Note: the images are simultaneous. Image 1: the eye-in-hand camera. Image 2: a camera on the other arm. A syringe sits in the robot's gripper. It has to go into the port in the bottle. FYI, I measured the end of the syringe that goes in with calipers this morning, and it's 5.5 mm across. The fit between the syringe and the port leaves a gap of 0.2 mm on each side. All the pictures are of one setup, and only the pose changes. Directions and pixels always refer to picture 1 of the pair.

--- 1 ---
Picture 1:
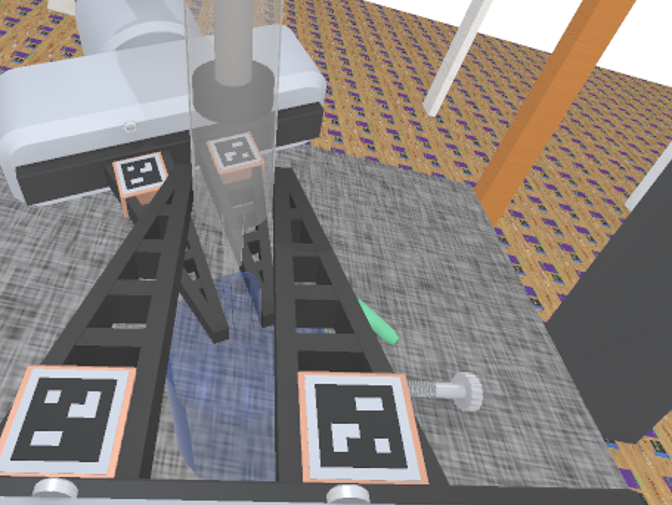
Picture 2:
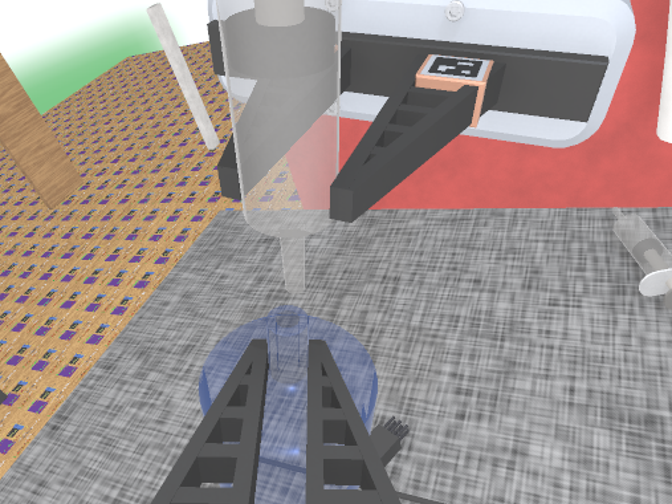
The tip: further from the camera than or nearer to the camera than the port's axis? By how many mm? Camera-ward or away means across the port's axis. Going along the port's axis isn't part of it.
nearer, 0.8 mm

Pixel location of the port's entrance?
(241, 285)

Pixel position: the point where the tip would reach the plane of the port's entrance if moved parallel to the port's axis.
(234, 288)

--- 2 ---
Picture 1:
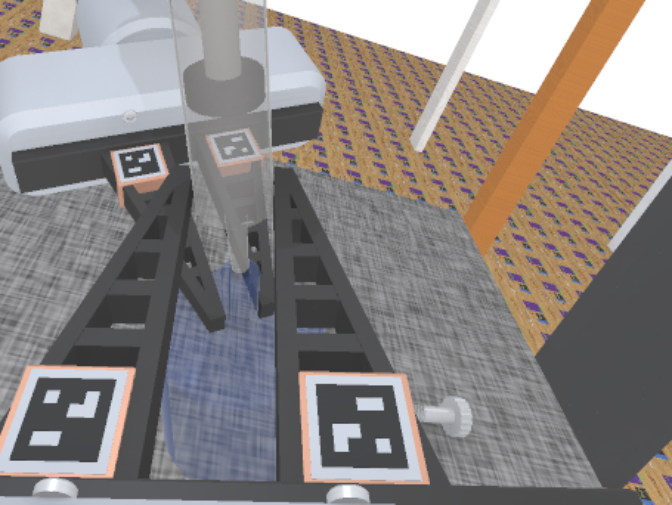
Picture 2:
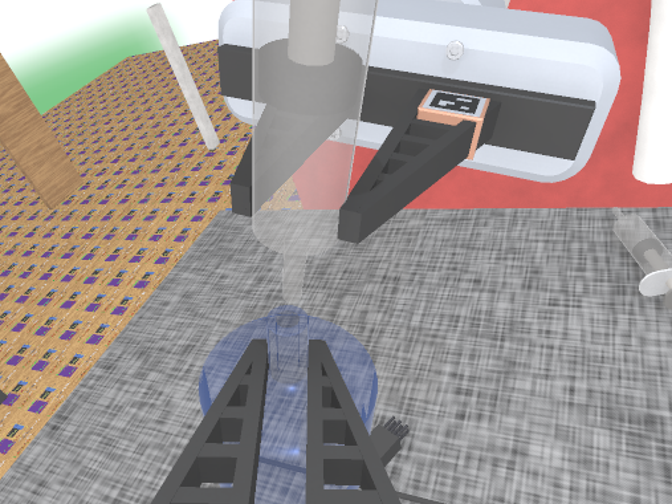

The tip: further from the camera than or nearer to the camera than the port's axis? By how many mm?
nearer, 3.2 mm

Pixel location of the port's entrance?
(240, 271)

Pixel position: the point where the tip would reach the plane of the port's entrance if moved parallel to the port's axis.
(240, 279)

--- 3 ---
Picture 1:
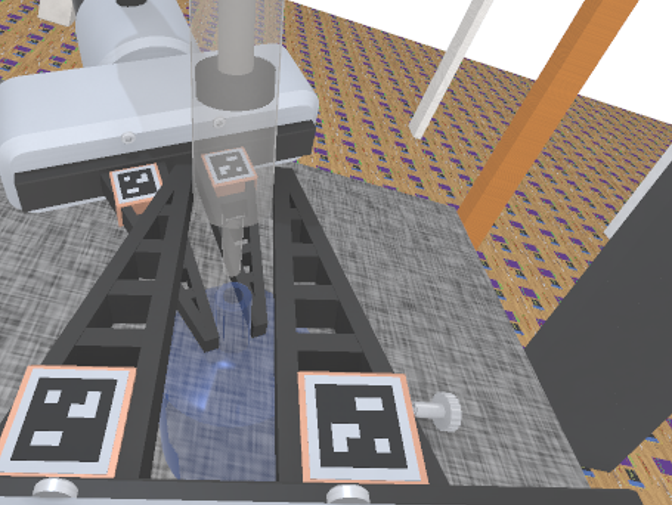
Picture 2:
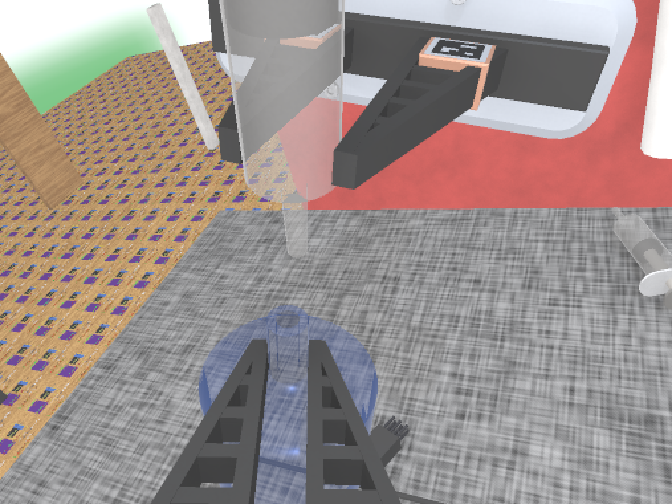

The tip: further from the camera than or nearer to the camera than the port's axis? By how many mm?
nearer, 6.1 mm

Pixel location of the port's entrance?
(233, 295)

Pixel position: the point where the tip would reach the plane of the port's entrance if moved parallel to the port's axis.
(231, 313)

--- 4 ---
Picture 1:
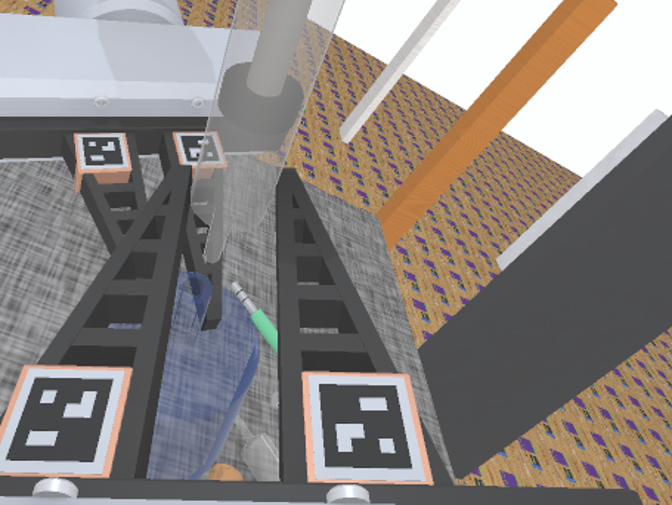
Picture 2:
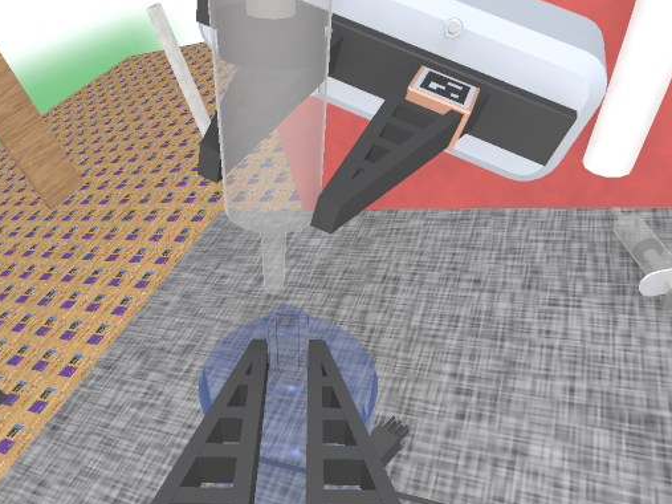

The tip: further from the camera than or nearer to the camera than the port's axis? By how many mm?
further, 2.0 mm

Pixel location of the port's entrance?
(194, 286)

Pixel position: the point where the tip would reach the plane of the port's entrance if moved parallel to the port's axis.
(203, 282)

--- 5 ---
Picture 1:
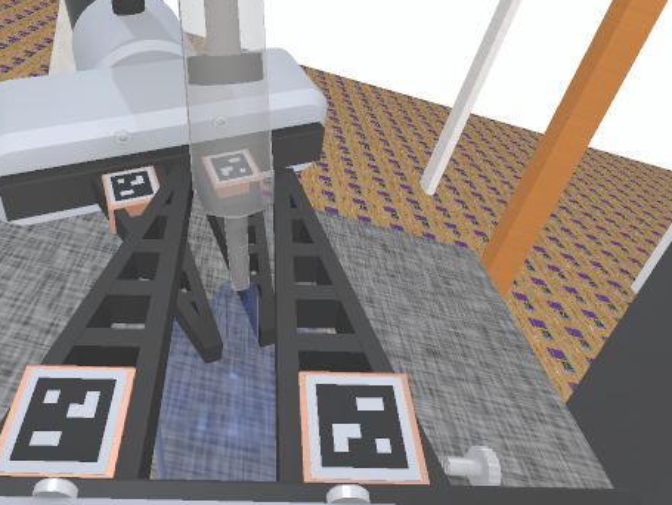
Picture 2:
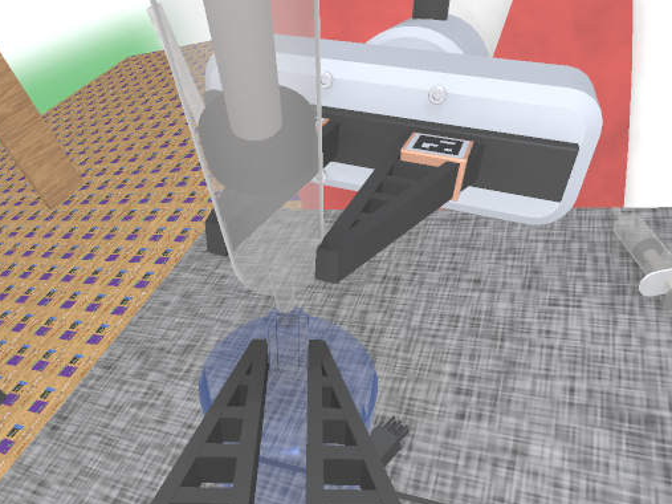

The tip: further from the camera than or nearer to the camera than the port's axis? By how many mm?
nearer, 1.5 mm

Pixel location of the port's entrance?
(237, 292)

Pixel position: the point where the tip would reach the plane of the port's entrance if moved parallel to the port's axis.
(240, 296)

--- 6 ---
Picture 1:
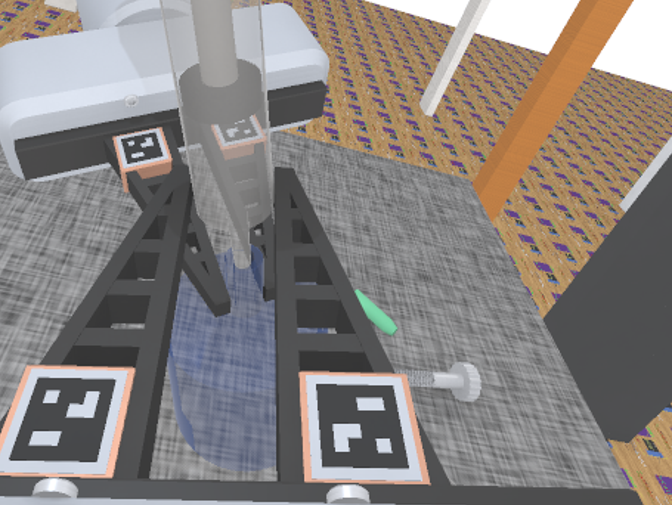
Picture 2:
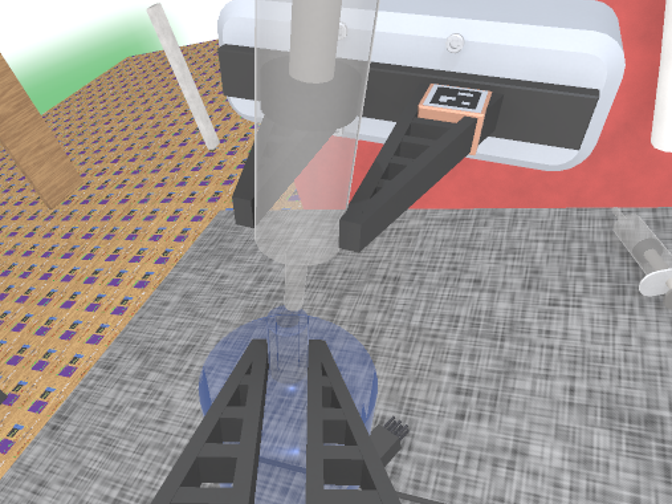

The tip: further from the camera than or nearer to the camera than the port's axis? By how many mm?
nearer, 3.4 mm

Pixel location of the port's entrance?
(243, 257)

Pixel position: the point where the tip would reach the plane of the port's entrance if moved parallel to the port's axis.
(242, 266)
